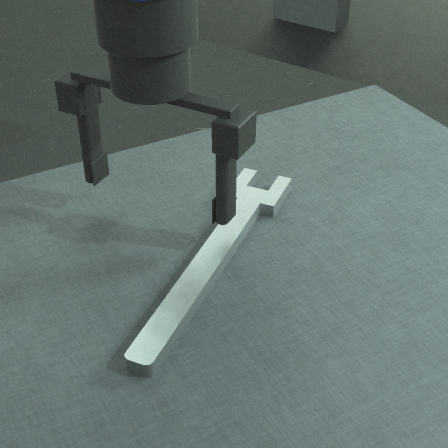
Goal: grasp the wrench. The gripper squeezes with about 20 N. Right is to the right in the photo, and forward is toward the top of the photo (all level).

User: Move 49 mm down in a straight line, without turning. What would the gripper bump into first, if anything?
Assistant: The wrench
